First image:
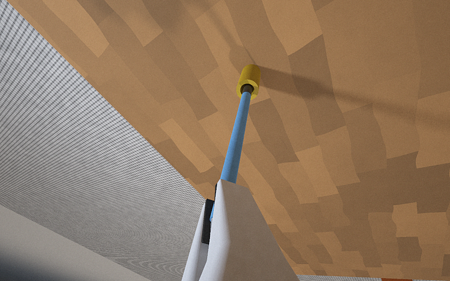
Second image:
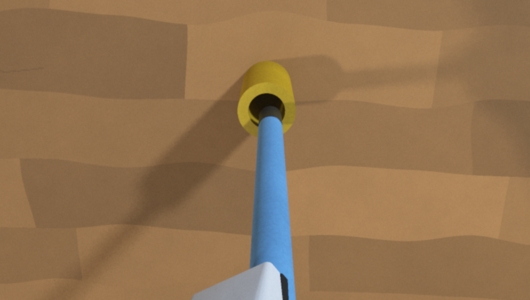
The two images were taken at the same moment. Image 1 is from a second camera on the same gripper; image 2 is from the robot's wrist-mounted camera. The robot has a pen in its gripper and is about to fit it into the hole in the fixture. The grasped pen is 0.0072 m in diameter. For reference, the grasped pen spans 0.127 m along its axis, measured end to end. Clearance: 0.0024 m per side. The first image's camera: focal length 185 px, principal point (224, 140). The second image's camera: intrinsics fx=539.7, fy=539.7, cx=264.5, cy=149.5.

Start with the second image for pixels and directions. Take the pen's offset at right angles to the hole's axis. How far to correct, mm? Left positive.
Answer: 1.2 mm
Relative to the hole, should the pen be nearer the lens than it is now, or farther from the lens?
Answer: Nearer
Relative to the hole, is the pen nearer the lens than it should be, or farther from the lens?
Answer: Farther
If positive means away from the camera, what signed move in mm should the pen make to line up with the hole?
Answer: -1.3 mm
